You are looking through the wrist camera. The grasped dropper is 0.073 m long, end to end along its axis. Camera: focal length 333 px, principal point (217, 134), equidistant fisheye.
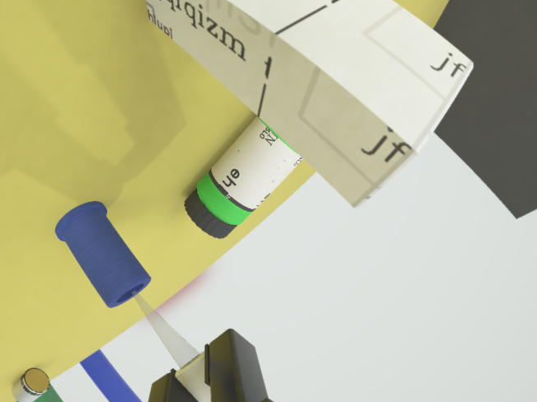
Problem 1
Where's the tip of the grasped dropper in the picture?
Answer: (133, 291)
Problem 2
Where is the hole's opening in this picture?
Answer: (130, 293)
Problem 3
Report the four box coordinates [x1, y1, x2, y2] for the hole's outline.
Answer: [116, 283, 143, 302]
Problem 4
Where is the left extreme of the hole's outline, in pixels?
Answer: (116, 302)
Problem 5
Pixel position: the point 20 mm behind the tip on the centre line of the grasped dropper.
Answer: (163, 329)
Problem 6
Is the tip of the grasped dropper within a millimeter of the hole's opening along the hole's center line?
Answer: Yes
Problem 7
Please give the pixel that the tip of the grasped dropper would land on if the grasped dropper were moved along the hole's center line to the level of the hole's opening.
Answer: (133, 291)
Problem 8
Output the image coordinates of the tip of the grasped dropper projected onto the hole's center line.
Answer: (130, 293)
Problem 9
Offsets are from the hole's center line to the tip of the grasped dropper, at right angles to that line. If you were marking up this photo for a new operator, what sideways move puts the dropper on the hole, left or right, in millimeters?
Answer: Left, 1.5 mm
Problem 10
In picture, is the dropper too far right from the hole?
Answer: Yes
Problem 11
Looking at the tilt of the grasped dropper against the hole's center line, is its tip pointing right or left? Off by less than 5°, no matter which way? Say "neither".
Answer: neither
